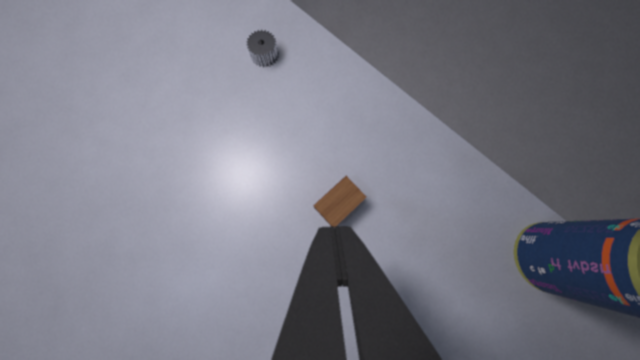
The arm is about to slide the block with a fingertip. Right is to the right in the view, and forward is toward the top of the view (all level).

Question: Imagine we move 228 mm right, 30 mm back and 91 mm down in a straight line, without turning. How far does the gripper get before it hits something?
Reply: About 201 mm
